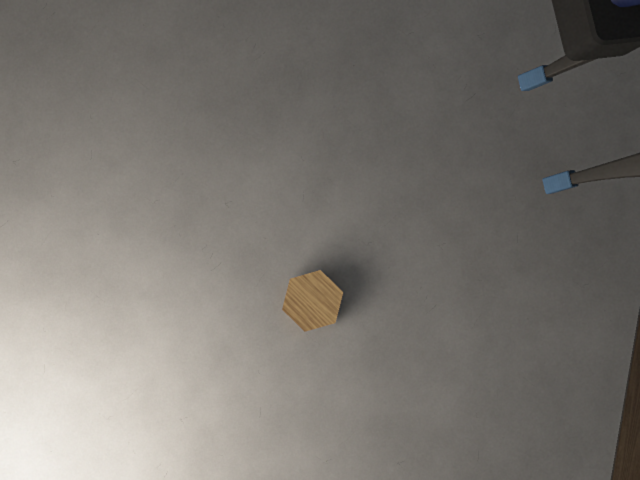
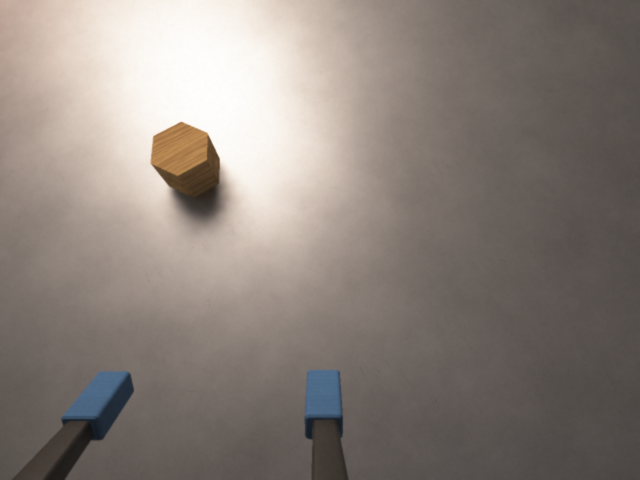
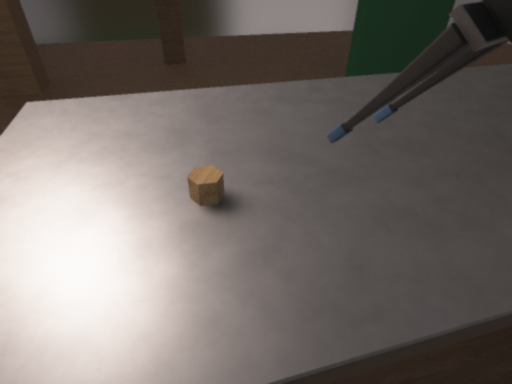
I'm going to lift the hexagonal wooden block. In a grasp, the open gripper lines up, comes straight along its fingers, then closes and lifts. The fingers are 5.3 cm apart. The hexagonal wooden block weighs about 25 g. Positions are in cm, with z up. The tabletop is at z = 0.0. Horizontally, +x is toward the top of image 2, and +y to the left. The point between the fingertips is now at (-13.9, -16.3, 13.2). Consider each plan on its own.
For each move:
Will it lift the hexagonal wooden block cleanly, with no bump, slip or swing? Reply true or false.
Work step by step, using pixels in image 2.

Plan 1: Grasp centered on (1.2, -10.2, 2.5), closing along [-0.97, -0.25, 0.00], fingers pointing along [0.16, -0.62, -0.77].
Open fingertips: (187, 122) and (197, 184)
Their height above the table: 2.5 cm
Way in: clear.
The fingers overlap it by 1.2 cm from their tips.
Width at the pads: 4.2 cm
Once gripped, the pads press on it head-on.
Weight: about 25 g
Center of mass: (187, 160)
The pads can hold that.
Answer: true

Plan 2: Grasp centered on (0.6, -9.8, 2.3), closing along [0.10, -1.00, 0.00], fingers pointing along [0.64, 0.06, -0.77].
Open fingertips: (148, 164) and (223, 157)
Their height above the table: 2.3 cm
Way in: clear.
The fingers overlap it by 1.5 cm from their tips.
Width at the pads: 3.7 cm
Once gripped, the pads press on it head-on.
Weight: about 25 g
Center of mass: (187, 160)
The pads can hold that.
Answer: true

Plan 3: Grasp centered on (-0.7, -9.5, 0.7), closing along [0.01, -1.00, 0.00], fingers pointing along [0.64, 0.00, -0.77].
Open fingertips: (152, 188) and (224, 188)
Their height above the table: 0.7 cm
Way in: clear.
The fingers overlap it by 0.9 cm from their tips.
They meet a corner or a slope.
That's too steep for friction to hold.
Answer: false

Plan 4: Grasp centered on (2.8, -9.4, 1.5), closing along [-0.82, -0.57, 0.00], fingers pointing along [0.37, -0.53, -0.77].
Open fingertips: (172, 117) and (205, 166)
Their height above the table: 1.5 cm
Way in: a finger hits the hexagonal wooden block at (172, 168).
Answer: false

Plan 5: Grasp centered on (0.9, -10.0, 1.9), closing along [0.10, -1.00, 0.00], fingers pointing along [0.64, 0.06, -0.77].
Open fingertips: (154, 163) and (228, 156)
Their height above the table: 1.9 cm
Way in: clear.
The fingers overlap it by 2.0 cm from their tips.
Width at the pads: 3.7 cm
Once gripped, the pads press on it head-on.
Weight: about 25 g
Center of mass: (187, 160)
The pads can hold that.
Answer: true

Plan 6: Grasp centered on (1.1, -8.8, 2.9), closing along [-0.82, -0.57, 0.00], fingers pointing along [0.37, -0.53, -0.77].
Open fingertips: (153, 125) and (188, 178)
Their height above the table: 2.9 cm
Way in: clear.
The fingers overlap it by 0.8 cm from their tips.
Width at the pads: 3.7 cm
Once gripped, the pads press on it head-on.
Weight: about 25 g
Center of mass: (187, 160)
The pads can hold that.
Answer: true
